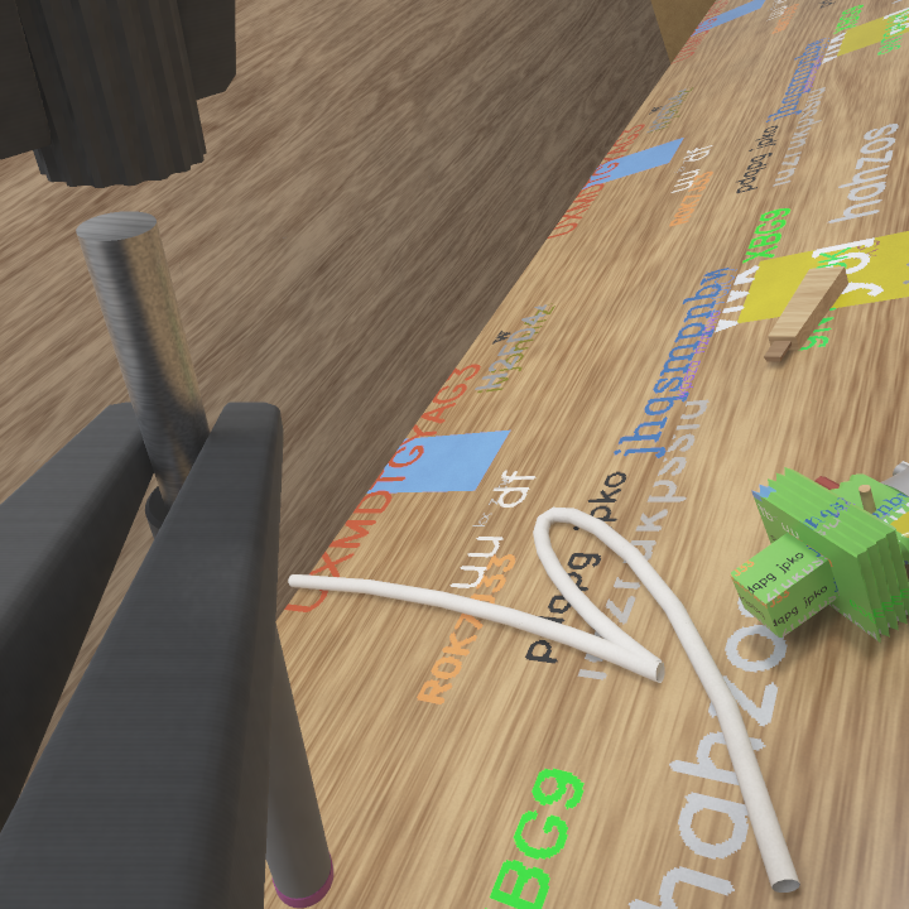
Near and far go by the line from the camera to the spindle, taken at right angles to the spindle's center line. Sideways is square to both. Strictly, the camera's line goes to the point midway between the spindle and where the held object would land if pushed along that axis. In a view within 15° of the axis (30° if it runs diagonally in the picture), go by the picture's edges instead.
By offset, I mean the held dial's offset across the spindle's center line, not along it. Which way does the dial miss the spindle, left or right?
right
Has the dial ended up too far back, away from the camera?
Yes
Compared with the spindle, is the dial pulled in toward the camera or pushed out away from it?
Pushed out
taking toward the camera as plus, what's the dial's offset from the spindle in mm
-3 mm
